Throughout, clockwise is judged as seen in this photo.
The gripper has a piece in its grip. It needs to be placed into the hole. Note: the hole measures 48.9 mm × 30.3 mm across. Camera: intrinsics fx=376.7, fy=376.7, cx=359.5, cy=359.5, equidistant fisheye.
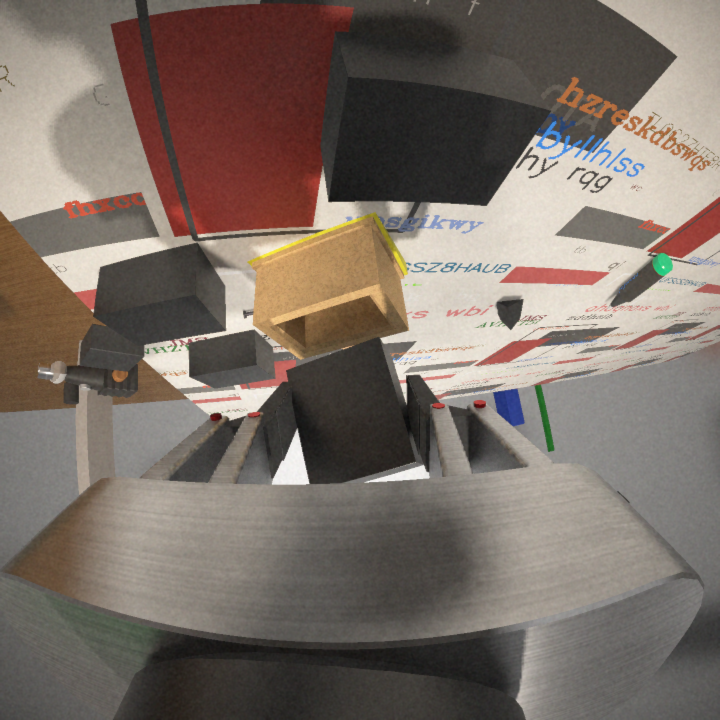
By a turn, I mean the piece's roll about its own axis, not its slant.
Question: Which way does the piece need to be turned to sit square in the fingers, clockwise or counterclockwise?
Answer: clockwise
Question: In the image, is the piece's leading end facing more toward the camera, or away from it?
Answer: away
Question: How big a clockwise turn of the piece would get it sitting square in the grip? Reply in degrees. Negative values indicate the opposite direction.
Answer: 14
